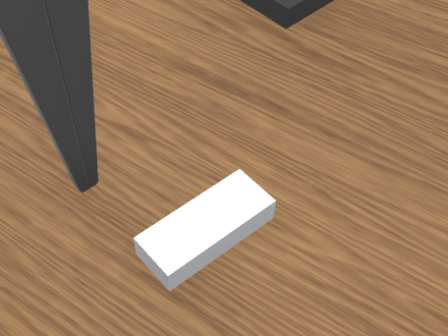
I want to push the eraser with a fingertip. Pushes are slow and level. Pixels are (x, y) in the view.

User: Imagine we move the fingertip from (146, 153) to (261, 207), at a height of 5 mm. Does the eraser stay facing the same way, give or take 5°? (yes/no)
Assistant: no
